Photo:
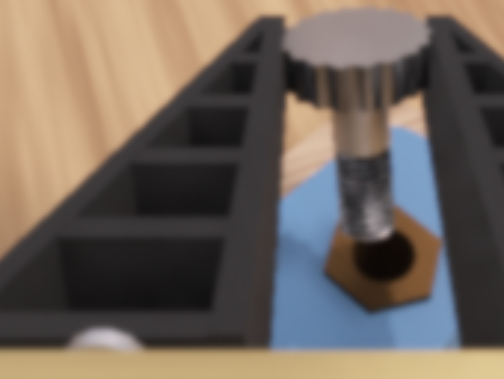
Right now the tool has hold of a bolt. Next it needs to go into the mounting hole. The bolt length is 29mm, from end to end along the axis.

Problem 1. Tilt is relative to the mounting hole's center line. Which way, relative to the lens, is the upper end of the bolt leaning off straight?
Away from the lens
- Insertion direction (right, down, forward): [0.00, 0.69, 0.72]
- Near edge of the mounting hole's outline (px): [381, 282]
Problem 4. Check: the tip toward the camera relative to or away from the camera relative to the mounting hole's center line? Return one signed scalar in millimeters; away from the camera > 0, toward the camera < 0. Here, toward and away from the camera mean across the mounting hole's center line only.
-0.4
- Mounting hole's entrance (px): [383, 254]
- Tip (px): [367, 224]
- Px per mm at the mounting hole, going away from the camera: 5.9
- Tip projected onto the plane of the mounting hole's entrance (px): [365, 254]
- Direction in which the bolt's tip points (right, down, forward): [0.07, 0.90, 0.42]
